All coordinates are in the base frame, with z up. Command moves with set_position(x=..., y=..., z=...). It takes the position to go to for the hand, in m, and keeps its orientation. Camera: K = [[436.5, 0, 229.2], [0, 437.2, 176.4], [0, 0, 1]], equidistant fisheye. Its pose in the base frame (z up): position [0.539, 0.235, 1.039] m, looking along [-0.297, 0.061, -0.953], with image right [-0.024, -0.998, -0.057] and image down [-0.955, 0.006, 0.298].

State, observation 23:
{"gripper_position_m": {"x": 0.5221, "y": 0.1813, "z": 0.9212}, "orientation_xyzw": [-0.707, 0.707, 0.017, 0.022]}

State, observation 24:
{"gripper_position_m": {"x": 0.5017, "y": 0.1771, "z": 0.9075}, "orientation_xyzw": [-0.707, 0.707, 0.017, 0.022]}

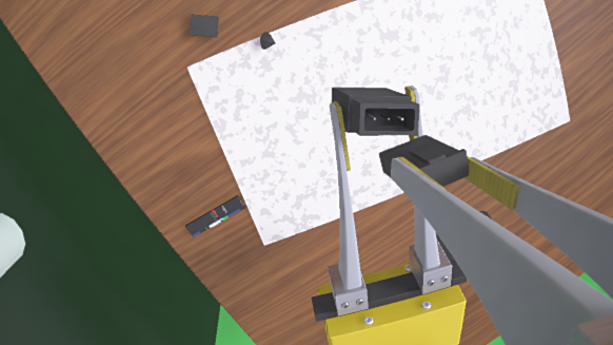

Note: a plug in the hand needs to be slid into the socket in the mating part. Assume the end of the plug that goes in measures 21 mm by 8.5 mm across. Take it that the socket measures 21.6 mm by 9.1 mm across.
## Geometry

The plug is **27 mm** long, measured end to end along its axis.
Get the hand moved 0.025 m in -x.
set_position(x=0.4767, y=0.1771, z=0.9075)
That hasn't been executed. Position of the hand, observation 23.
{"x": 0.5221, "y": 0.1813, "z": 0.9212}
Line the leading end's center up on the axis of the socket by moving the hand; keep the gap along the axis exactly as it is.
set_position(x=0.5118, y=0.1789, z=0.9077)
